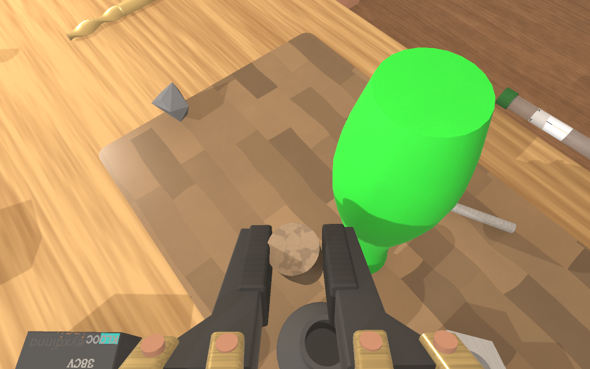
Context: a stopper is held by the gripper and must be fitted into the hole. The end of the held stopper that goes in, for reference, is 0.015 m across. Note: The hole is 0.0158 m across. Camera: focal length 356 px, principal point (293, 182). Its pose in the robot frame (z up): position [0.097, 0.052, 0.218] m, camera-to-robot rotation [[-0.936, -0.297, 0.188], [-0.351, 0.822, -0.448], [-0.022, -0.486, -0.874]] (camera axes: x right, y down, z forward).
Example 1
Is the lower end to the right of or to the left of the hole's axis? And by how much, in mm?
7 mm left
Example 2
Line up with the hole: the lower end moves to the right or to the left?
right
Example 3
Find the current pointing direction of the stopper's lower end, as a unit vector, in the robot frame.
[-0.14, -0.10, -0.98]
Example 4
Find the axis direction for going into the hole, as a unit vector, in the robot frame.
[0.00, 0.00, -1.00]
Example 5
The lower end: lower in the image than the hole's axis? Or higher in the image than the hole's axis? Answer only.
higher
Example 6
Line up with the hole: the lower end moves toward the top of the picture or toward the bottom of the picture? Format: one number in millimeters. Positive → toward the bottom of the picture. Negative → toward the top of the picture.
23
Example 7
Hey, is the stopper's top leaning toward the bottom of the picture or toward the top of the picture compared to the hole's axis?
down
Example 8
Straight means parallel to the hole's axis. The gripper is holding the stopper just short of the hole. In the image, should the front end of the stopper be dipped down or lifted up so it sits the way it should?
down
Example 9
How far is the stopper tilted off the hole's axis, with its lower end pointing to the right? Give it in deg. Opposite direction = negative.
10
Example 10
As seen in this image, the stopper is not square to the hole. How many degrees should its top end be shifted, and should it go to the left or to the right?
10 degrees, to the right
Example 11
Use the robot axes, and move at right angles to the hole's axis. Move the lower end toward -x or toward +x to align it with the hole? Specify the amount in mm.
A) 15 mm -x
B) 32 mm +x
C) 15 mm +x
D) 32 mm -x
A
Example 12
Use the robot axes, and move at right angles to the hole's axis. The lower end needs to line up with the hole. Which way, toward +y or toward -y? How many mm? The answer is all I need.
19 mm +y
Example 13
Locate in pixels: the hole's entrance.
(326, 342)
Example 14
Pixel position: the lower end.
(306, 267)
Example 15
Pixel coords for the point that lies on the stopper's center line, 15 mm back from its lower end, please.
(298, 257)
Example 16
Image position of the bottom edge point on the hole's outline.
(327, 366)
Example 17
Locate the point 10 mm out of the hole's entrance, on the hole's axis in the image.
(328, 339)
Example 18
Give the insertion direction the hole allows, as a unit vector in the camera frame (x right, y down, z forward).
[0.02, 0.49, 0.87]
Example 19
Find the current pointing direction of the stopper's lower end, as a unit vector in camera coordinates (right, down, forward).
[0.19, 0.43, 0.88]
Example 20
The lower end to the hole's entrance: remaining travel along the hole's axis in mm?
Can't tell exactly when looking along the axis: probably 5 to 21 mm. A side view would settle it.
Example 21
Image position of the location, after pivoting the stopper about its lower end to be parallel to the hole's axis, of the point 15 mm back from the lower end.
(306, 254)
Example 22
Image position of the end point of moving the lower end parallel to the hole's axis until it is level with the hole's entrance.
(305, 279)
